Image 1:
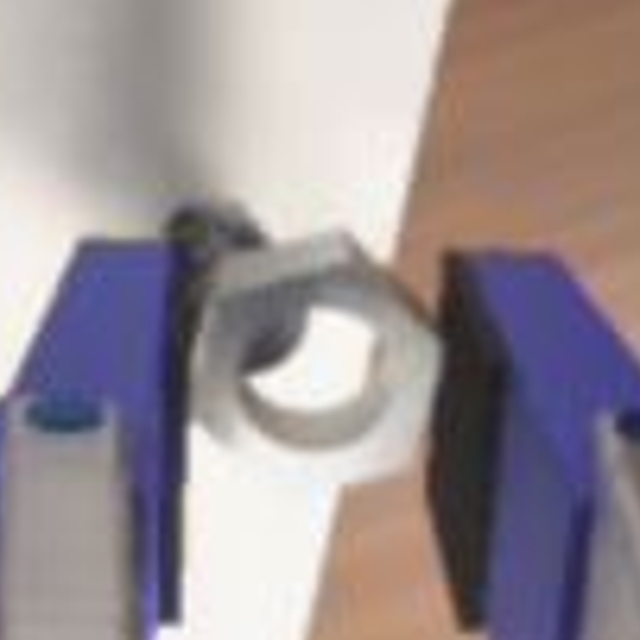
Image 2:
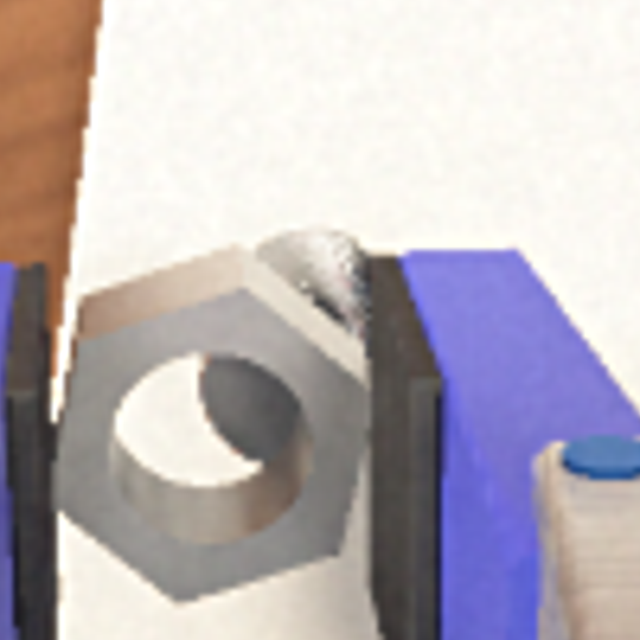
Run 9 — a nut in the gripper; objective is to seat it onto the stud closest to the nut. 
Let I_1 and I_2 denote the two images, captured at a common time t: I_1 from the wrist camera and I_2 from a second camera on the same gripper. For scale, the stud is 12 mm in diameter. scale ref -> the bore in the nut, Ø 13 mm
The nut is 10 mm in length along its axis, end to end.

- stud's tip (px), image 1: [250, 319]
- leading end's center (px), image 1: [309, 341]
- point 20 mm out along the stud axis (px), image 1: [299, 401]
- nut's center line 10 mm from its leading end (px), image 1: [315, 382]
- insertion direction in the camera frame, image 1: [-0.23, -0.25, 0.94]
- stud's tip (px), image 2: [280, 392]
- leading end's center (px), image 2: [205, 396]
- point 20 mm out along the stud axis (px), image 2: [243, 506]
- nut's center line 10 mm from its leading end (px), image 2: [211, 449]
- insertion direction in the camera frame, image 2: [0.19, -0.34, 0.92]
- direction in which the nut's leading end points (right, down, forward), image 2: [0.02, -0.33, 0.94]
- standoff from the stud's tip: 3.6 mm
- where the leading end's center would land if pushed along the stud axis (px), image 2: [212, 378]
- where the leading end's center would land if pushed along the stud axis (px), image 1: [300, 327]
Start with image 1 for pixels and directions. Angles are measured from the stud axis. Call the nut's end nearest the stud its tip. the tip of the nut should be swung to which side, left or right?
left
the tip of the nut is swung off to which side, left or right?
right
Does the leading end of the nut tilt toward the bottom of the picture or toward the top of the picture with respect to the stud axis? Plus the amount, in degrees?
0°
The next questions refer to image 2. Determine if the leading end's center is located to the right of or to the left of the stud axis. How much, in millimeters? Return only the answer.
left, 4.7 mm
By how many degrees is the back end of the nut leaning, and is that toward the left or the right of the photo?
9°, toward the right.
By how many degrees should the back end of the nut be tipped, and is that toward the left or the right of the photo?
9°, toward the left.
